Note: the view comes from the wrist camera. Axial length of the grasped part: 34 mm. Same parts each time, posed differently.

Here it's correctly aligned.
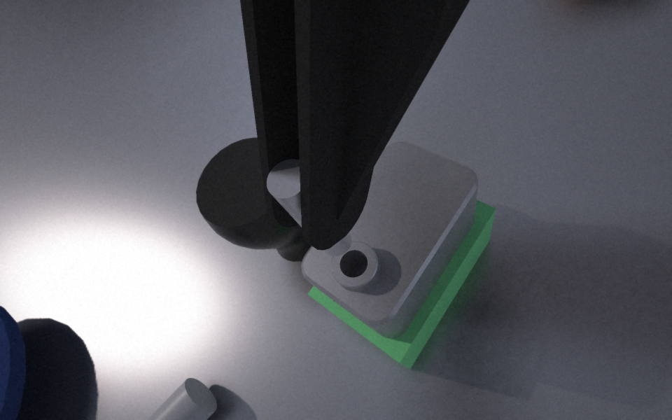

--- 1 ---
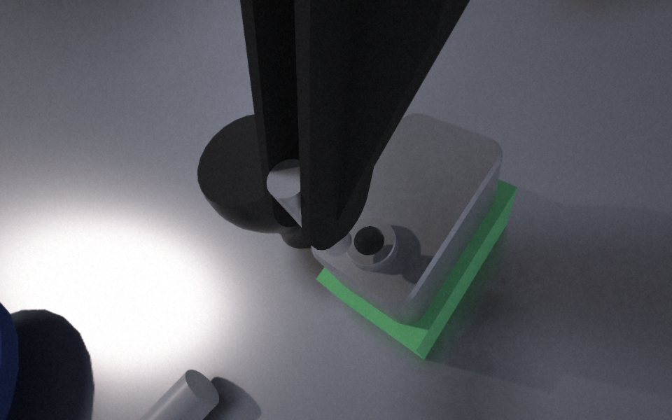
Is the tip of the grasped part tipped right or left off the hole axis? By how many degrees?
0 deg
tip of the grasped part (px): [336, 241]
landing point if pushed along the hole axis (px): [345, 252]

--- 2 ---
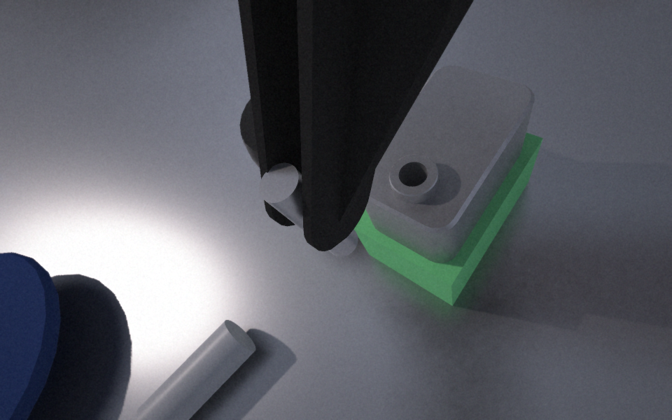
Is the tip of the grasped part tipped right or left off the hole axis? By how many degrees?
6 deg right
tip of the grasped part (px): [342, 241]
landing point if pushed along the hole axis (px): [354, 256]

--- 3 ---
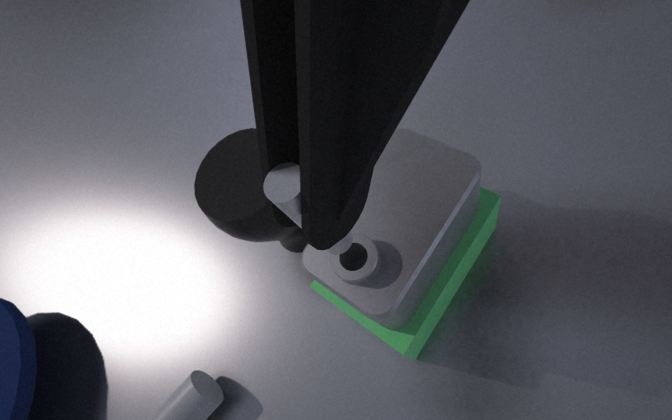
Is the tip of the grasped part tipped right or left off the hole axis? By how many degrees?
0 deg
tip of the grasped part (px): [337, 239]
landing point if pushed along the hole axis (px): [353, 256]

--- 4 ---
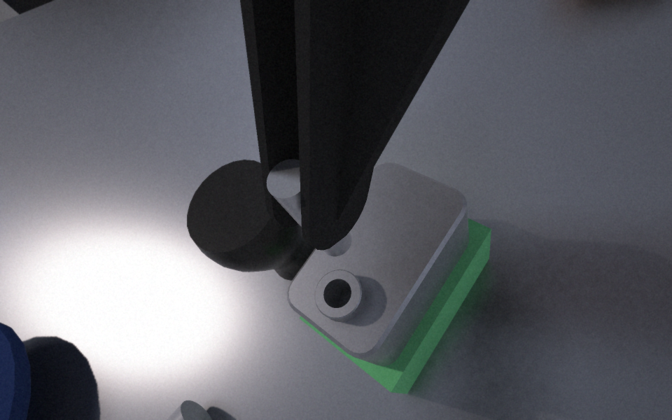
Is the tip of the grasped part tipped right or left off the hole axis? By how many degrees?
3 deg left
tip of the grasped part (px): [336, 241]
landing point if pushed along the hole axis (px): [355, 263]

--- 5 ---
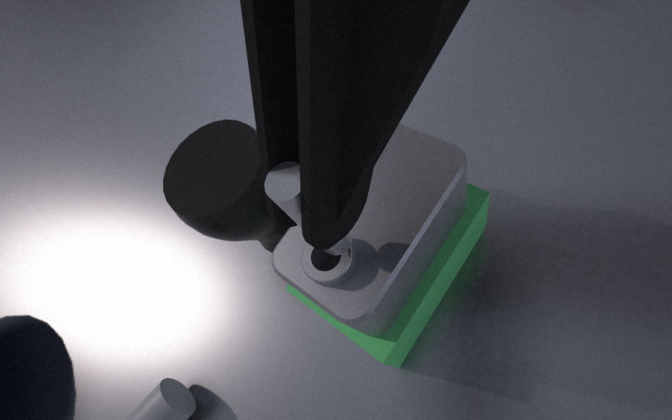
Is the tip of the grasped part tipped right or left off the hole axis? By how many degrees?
0 deg
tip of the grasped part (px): [337, 239]
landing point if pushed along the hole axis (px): [341, 245]

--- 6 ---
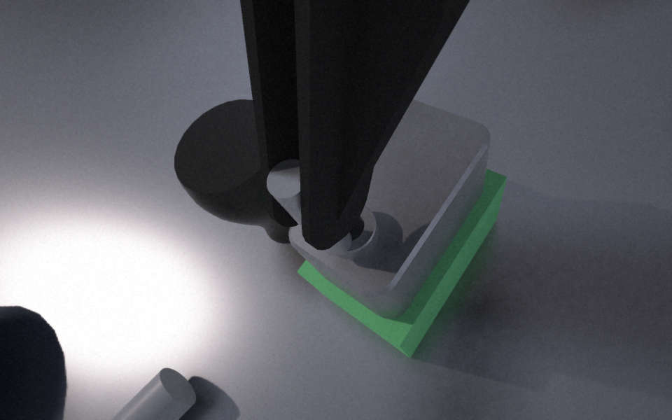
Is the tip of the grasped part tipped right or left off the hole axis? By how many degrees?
1 deg right
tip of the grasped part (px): [336, 241]
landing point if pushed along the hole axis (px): [336, 241]

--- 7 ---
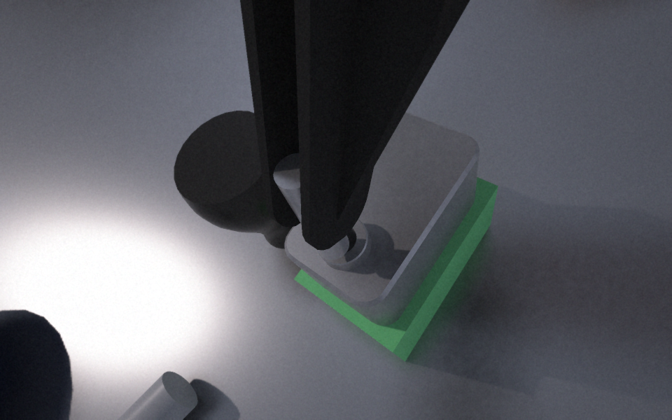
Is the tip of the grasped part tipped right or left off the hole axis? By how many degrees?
3 deg left
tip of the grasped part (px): [333, 244]
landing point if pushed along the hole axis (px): [337, 250]
